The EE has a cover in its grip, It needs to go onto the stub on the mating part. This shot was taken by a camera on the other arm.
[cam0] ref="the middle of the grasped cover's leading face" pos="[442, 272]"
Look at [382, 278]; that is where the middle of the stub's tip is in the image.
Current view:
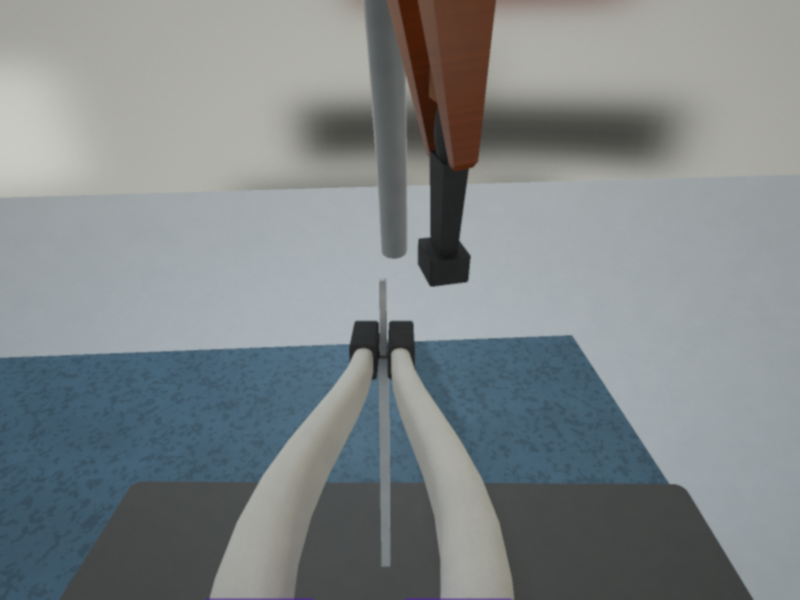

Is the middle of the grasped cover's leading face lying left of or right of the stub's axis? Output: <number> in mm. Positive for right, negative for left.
20.2
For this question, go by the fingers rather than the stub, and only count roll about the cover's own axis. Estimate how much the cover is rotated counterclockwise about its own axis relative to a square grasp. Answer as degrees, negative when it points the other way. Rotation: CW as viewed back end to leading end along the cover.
-1
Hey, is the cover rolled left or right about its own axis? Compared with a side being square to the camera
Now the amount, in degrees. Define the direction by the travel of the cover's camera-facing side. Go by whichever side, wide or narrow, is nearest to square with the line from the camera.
right, 19°
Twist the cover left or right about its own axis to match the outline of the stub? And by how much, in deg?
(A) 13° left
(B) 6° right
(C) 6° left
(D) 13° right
A
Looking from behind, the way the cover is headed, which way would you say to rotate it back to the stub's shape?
Clockwise.
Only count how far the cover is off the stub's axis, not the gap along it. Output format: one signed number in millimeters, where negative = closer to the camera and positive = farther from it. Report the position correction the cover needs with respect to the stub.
9.0
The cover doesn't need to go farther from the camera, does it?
Yes, it does.
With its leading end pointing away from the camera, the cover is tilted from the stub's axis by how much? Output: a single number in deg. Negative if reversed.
17
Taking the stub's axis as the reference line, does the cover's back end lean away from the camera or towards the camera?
towards
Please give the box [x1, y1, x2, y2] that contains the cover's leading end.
[416, 258, 469, 287]
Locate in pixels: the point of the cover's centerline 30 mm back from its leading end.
[447, 184]
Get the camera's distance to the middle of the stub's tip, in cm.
16.3 cm
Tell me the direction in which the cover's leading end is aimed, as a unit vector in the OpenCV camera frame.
[0.00, 0.83, 0.56]
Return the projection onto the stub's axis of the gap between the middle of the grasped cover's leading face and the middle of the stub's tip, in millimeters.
4.6 mm
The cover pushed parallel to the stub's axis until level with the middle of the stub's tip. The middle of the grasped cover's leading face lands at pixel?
[441, 286]
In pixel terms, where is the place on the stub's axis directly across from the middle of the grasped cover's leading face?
[382, 266]
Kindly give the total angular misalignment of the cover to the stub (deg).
17°
